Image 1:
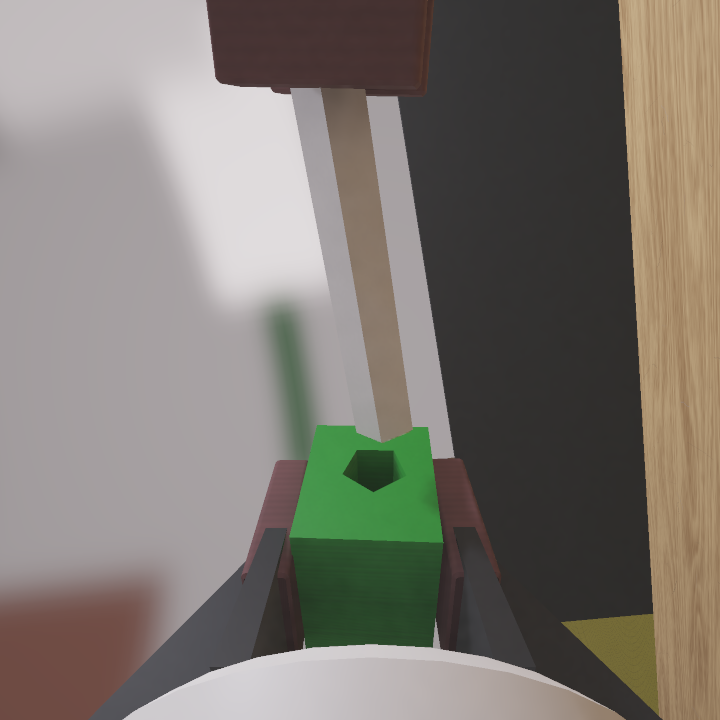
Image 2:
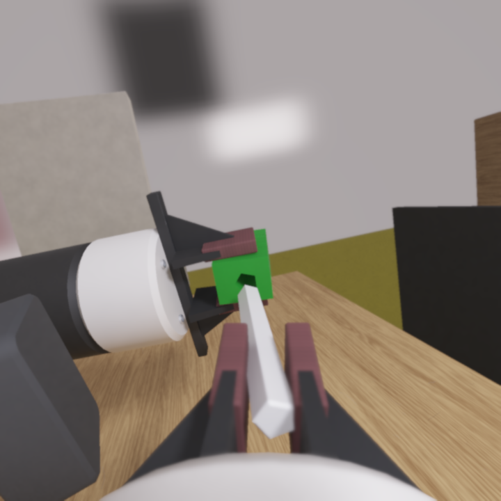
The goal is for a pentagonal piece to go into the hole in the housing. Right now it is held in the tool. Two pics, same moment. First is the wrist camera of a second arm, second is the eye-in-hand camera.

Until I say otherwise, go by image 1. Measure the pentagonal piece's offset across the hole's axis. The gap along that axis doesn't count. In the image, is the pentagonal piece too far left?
No
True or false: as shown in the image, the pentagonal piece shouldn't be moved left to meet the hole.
False
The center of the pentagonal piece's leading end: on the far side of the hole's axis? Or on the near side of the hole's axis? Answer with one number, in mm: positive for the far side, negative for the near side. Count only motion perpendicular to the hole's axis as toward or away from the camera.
1.0
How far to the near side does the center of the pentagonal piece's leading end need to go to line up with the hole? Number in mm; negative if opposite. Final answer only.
1.0
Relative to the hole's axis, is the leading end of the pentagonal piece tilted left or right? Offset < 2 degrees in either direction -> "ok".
right
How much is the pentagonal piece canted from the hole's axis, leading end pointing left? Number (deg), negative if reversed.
-8
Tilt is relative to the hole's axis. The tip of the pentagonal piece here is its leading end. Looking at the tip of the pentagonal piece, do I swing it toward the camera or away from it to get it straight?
Away
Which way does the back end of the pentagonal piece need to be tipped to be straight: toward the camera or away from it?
The back end needs to be tipped toward the camera.
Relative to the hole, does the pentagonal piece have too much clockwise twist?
Yes.
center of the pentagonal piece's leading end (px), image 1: [385, 429]
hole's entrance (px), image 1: [374, 467]
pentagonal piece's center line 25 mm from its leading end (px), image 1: [363, 295]
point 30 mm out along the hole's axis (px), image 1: [373, 321]
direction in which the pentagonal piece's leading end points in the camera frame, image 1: [0.16, 0.93, 0.34]
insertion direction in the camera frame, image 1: [0.02, 0.88, 0.47]
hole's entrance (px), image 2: [246, 282]
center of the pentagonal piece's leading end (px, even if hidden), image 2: [248, 294]
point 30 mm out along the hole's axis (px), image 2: [243, 315]
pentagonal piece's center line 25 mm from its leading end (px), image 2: [252, 314]
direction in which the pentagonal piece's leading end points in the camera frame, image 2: [-0.08, -0.20, 0.98]
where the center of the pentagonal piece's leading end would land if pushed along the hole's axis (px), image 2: [248, 286]
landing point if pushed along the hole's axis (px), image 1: [385, 464]
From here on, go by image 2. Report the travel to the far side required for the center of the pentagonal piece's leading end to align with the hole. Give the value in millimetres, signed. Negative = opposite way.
-1.9
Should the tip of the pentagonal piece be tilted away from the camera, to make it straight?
No
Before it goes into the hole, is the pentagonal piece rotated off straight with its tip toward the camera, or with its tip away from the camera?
It's rotated with its tip away from the camera.
